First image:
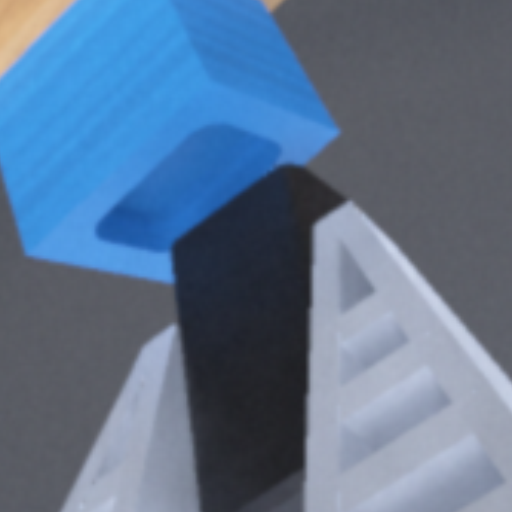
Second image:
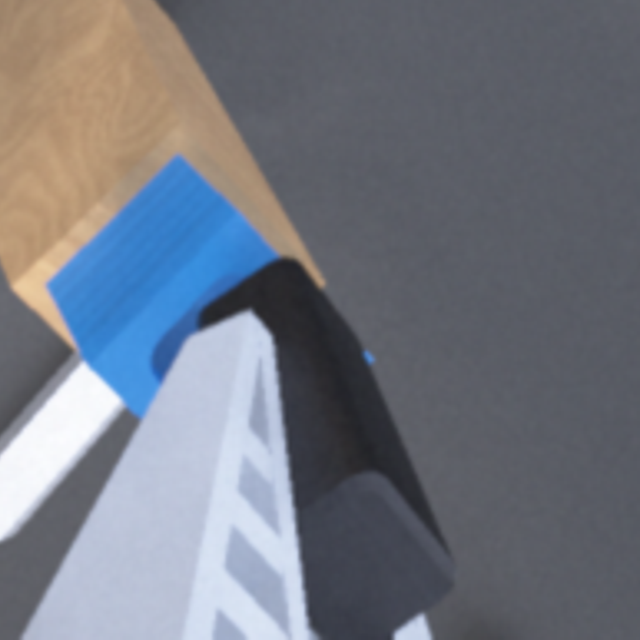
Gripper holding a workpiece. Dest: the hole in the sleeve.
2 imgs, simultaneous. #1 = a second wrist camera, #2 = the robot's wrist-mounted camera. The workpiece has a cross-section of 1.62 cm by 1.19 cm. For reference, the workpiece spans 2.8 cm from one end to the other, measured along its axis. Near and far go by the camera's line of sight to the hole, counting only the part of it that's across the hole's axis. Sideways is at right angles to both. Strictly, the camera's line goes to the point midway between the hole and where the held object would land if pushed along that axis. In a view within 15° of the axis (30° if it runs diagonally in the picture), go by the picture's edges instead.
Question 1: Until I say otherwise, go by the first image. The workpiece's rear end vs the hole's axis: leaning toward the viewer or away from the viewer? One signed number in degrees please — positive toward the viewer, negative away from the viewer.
12

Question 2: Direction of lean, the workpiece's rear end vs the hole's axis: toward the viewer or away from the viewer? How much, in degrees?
12 deg toward

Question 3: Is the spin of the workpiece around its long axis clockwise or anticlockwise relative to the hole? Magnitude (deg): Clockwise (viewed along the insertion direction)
4 deg clockwise

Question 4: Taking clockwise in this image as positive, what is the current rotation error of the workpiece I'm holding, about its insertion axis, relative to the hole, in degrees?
+4°

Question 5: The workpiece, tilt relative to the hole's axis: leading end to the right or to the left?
Right

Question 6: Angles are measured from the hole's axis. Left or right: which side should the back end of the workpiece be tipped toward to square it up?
Right

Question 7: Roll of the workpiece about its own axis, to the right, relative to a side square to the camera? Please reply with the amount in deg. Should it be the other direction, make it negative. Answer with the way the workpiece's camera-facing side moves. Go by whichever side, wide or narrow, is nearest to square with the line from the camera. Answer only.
-32

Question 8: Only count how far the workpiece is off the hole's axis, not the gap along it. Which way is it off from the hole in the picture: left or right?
Right

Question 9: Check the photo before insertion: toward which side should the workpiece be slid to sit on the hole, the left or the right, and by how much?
The left, 4.9 mm

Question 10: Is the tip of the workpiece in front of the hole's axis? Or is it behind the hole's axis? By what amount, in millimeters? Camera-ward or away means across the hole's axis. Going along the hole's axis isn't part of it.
3.3 mm behind

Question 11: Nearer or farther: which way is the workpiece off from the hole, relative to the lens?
Farther
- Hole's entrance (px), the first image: [190, 190]
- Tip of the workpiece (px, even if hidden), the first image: [262, 224]
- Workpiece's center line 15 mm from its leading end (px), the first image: [292, 363]
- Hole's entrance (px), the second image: [238, 363]
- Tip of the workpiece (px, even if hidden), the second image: [278, 329]
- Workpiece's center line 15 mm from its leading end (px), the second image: [317, 444]
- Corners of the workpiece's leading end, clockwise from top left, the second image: [197, 312], [284, 252], [355, 345], [272, 402]
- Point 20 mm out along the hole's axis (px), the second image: [321, 470]
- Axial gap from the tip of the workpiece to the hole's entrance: 4.9 mm
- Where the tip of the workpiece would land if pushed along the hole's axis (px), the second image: [259, 308]
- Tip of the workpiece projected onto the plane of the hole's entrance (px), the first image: [243, 184]
